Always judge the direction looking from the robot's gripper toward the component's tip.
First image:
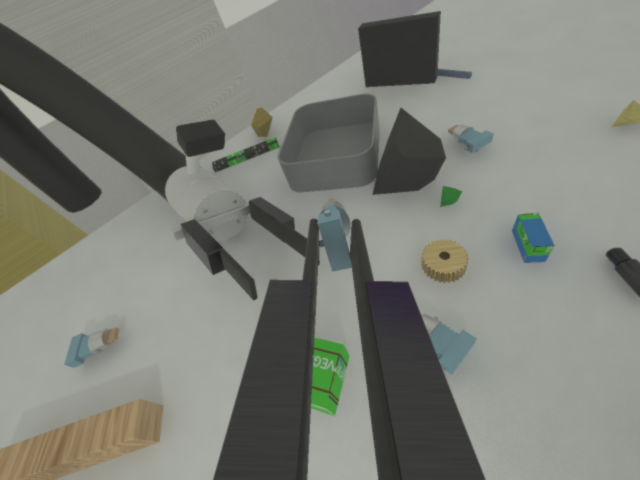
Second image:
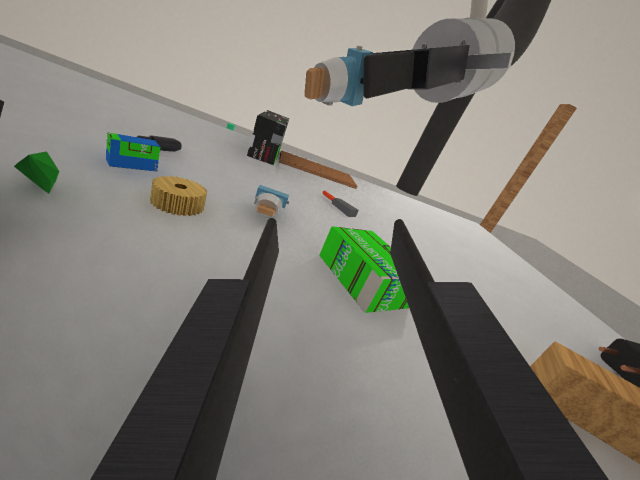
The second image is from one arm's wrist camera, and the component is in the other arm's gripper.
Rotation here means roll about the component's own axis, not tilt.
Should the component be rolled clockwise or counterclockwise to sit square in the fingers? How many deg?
15° clockwise
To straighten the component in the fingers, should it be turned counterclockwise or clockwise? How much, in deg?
15° clockwise
